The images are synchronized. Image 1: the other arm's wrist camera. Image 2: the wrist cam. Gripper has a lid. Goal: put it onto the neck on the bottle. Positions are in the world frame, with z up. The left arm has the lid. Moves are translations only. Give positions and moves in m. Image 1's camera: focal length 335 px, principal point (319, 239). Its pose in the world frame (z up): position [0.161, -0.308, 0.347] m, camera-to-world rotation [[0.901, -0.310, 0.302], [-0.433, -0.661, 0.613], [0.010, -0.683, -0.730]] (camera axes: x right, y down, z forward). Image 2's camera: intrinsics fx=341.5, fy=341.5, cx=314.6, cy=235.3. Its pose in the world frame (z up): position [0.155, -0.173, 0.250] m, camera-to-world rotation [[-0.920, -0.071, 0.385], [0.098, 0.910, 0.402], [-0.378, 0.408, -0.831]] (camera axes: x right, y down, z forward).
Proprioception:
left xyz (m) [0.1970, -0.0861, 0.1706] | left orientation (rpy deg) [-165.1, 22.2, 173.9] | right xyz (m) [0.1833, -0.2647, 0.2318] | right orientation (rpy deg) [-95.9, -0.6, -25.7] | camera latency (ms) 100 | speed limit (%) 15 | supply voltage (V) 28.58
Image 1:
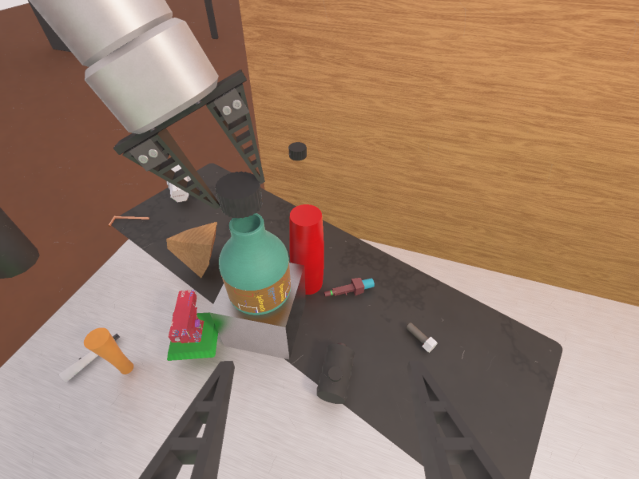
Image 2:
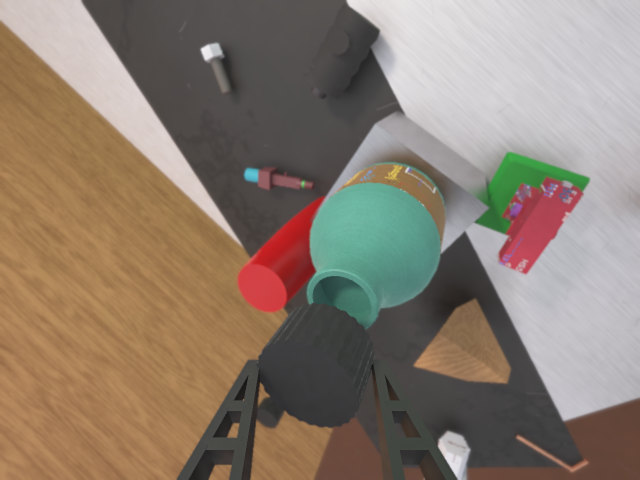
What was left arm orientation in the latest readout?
[-165.1, 22.2, 173.9]
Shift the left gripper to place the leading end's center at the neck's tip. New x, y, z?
[0.1964, -0.0936, 0.1551]
